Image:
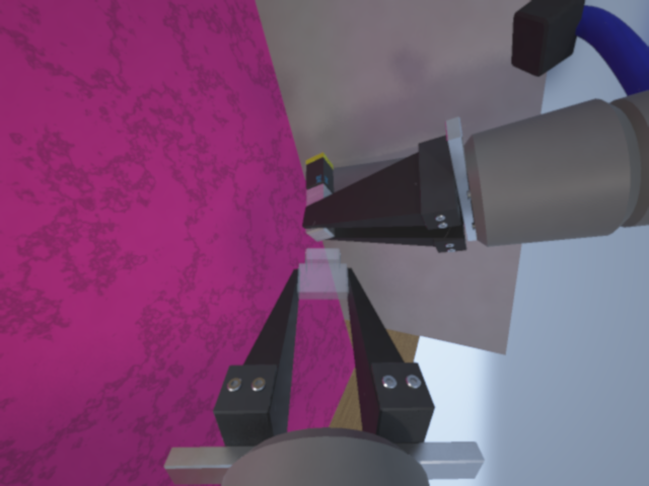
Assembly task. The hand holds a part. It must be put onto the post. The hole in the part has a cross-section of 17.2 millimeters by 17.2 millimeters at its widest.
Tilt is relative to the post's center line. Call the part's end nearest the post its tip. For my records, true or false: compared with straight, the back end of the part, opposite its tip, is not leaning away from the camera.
True

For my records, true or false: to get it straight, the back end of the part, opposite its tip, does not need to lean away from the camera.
False

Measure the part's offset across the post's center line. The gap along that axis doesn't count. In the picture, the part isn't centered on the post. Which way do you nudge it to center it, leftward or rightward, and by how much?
Leftward, 1.8 mm

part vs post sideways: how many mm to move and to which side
1.8 mm, left

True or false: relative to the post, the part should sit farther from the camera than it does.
False

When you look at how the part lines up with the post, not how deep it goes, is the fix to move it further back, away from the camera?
No

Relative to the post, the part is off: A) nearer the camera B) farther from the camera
B

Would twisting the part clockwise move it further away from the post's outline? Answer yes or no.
Yes
